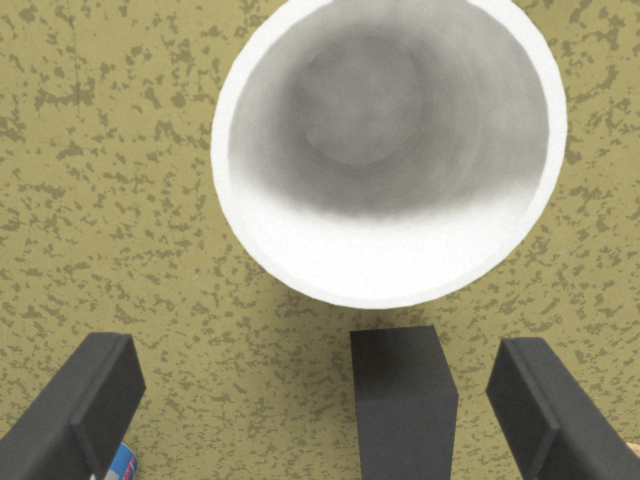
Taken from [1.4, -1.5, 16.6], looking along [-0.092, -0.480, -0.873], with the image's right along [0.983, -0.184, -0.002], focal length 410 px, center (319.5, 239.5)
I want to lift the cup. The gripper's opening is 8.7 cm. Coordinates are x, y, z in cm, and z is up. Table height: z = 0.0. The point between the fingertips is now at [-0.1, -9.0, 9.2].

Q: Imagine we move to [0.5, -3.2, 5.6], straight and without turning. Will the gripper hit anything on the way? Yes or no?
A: Yes

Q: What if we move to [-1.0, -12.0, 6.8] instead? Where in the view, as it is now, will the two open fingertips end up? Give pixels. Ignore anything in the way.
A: [178, 376] and [438, 379]

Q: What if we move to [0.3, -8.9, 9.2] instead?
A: [153, 357] and [508, 361]

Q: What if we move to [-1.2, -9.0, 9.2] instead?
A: [98, 367] and [447, 370]

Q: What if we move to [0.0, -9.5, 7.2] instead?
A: [176, 320] and [471, 324]

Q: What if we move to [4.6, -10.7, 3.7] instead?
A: [333, 267] and [566, 270]

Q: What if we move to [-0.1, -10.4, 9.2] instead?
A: [161, 399] and [491, 402]

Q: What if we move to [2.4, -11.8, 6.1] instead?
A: [279, 342] and [534, 345]
